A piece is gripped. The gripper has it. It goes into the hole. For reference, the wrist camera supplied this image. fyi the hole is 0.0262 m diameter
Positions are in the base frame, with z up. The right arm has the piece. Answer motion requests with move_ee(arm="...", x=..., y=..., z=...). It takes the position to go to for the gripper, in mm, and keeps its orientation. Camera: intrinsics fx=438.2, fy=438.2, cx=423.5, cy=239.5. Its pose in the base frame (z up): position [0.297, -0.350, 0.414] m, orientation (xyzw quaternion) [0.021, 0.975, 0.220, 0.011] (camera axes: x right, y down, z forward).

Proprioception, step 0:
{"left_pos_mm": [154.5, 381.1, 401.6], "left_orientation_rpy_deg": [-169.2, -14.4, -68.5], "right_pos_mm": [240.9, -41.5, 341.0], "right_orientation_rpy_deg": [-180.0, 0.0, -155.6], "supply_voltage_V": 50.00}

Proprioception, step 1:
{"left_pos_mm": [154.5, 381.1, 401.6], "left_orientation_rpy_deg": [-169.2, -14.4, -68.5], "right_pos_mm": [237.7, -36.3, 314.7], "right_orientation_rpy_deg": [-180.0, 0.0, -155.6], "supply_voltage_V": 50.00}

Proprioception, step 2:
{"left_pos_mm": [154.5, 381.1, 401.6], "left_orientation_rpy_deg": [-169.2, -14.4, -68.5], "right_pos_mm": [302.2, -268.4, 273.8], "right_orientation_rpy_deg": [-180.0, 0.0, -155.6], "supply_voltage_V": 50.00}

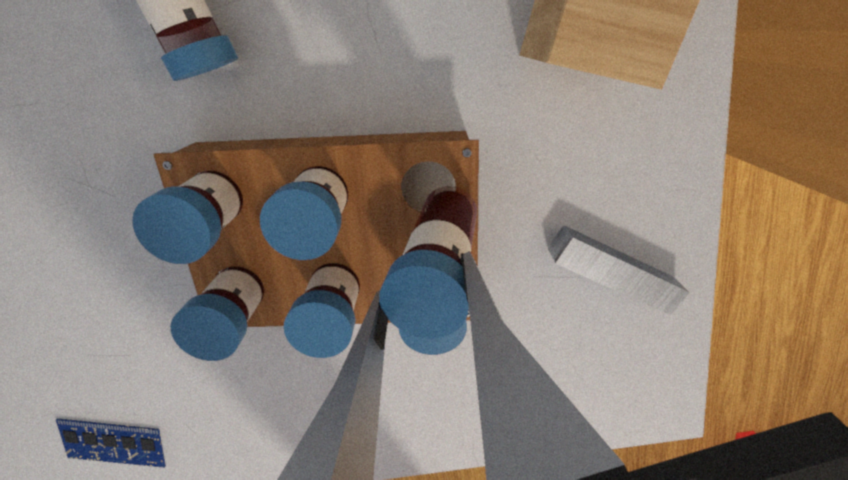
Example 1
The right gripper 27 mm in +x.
move_ee(arm="right", x=329.2, y=-268.4, z=273.8)
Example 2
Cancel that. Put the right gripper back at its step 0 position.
move_ee(arm="right", x=240.9, y=-41.5, z=341.0)
